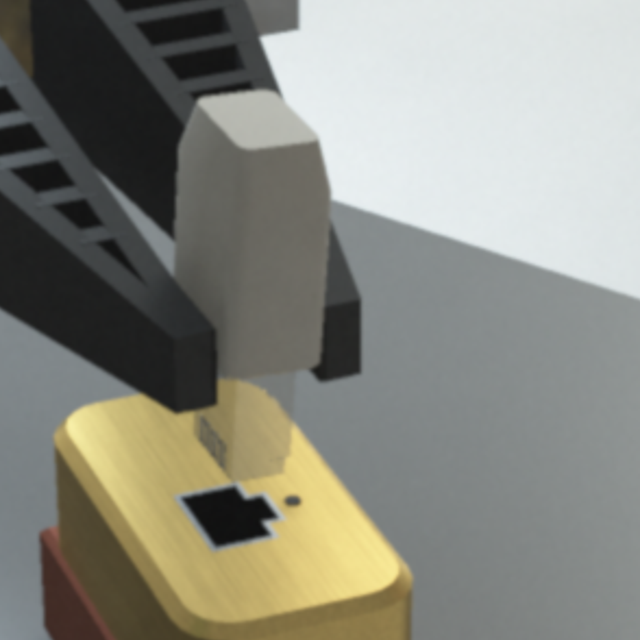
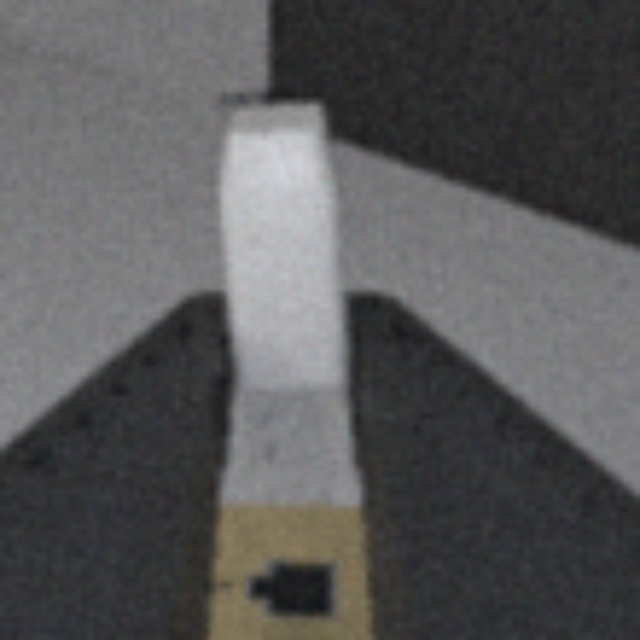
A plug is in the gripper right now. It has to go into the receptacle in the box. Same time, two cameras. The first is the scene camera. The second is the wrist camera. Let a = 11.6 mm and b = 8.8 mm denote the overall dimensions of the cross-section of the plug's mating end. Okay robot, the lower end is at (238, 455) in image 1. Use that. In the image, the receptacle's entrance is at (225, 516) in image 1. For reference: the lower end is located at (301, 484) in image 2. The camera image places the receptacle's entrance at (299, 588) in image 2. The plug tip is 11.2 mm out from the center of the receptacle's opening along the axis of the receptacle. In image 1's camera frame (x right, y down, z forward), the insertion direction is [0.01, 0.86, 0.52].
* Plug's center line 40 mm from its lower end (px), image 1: (256, 140)
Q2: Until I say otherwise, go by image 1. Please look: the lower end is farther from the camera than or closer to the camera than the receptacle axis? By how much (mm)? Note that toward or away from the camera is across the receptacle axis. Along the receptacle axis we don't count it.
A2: Closer, 4.4 mm
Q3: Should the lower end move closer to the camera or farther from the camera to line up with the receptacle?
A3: Farther
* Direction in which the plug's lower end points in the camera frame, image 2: [0.07, 0.94, 0.35]
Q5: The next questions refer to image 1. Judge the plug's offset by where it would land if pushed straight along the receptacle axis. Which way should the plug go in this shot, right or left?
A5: It should go left.
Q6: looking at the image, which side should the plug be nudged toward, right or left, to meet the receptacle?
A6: left
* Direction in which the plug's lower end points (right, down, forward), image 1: [-0.06, 0.87, 0.50]
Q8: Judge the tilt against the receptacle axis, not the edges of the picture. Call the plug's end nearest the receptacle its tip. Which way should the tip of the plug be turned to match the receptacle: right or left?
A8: Right
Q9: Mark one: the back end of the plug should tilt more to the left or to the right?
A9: left
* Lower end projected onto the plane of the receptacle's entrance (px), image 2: (301, 568)
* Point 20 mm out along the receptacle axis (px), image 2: (300, 430)
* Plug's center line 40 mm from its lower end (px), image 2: (277, 142)
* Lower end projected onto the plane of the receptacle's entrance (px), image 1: (239, 536)
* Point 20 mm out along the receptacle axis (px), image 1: (223, 370)
